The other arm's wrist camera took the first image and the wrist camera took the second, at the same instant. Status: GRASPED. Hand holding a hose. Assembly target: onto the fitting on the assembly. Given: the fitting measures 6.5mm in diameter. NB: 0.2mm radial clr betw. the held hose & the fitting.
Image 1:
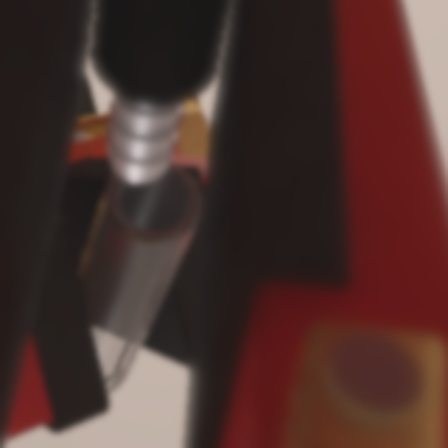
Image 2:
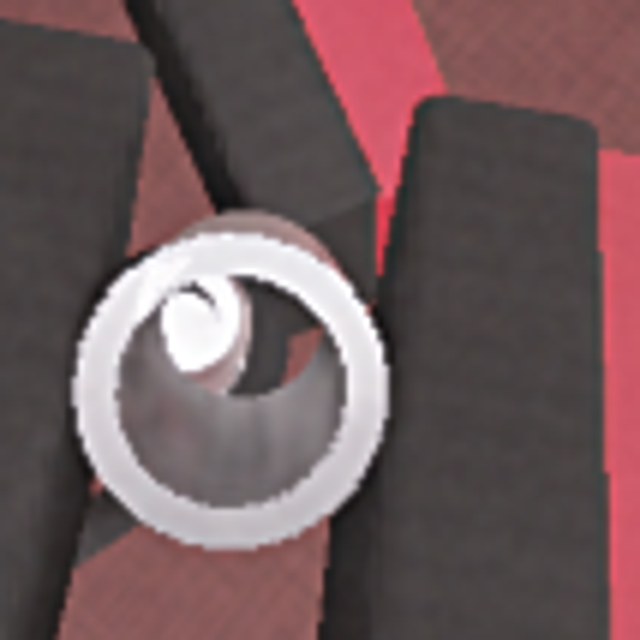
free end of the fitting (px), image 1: (139, 159)
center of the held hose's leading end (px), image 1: (154, 197)
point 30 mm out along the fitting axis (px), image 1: (110, 348)
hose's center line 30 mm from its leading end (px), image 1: (103, 328)
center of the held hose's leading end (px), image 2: (243, 317)
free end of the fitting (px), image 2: (183, 314)
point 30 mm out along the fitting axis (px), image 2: (182, 204)
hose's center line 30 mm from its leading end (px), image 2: (234, 370)
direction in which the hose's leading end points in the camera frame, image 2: [-0.05, 0.08, 1.00]
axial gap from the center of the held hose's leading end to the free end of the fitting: 7.7 mm
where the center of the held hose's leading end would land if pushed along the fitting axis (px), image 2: (240, 339)
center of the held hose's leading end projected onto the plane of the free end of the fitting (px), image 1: (163, 144)
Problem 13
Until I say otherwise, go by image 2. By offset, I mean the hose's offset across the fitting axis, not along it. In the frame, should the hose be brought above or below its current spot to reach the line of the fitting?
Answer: Above
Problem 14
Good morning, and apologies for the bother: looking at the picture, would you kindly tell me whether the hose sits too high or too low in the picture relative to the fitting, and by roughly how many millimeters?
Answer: Too low, by 1.1 mm
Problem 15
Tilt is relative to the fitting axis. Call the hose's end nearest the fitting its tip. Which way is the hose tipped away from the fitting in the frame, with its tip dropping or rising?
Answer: rising
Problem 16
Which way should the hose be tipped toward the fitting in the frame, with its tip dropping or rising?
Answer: dropping
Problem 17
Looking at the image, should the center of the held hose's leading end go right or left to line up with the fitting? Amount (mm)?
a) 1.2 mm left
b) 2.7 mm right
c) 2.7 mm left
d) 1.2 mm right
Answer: c
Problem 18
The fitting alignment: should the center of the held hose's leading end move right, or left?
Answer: left
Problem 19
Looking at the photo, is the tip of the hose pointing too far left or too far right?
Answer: It's pointing too far right.
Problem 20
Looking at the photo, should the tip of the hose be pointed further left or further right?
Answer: It should be pointed further left.
